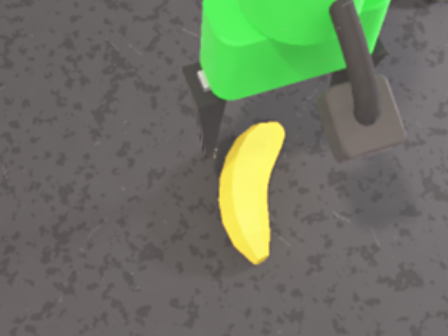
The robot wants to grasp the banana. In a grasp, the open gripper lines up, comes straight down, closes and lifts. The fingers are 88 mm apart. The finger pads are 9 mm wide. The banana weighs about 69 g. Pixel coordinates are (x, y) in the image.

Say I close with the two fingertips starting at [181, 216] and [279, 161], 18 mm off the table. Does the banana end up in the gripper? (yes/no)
no
